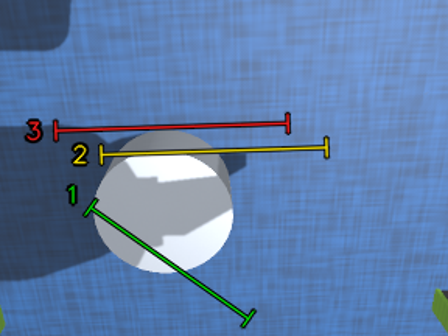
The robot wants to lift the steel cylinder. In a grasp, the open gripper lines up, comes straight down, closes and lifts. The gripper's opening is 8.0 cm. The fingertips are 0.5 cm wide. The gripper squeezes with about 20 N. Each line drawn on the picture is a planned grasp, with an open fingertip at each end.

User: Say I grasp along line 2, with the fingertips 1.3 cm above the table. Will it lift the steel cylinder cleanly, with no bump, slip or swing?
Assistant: No.
